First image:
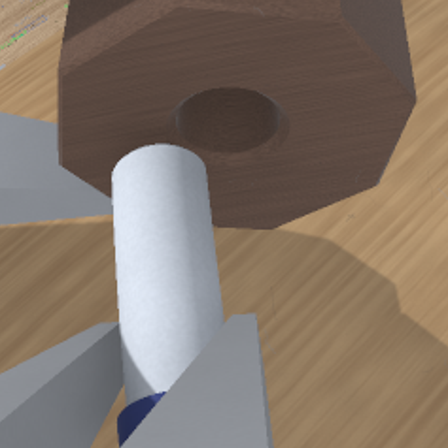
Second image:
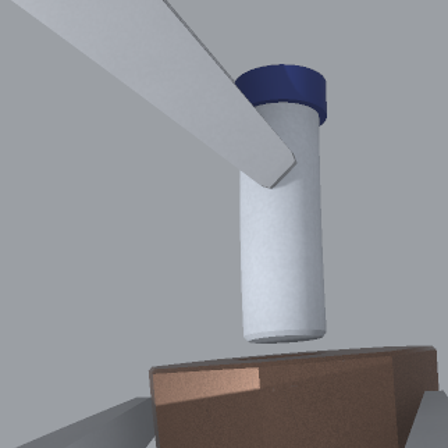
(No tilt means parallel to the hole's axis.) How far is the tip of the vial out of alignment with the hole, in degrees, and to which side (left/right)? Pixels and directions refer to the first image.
5 degrees, left

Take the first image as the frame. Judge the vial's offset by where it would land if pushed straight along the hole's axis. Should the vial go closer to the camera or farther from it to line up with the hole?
Closer

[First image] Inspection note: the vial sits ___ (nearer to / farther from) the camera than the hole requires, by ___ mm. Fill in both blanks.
Farther from, 7.9 mm

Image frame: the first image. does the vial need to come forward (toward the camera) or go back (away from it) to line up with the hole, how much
forward, 7.9 mm

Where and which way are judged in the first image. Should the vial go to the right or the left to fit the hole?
It should go to the right.

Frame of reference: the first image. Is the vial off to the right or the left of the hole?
It's off to the left.

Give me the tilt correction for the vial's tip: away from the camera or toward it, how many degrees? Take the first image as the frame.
Toward the camera, 2°

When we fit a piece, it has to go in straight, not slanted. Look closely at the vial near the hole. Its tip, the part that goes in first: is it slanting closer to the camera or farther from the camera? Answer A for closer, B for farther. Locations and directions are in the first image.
B

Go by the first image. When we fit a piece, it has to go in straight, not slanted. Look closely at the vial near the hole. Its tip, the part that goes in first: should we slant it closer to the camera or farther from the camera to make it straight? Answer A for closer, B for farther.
A
